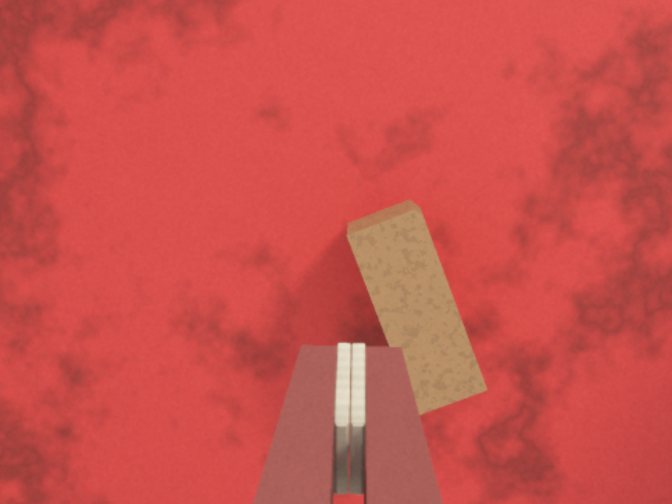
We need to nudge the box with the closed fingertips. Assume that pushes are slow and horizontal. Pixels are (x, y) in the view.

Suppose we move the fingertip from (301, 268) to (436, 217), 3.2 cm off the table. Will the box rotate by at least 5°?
Yes.
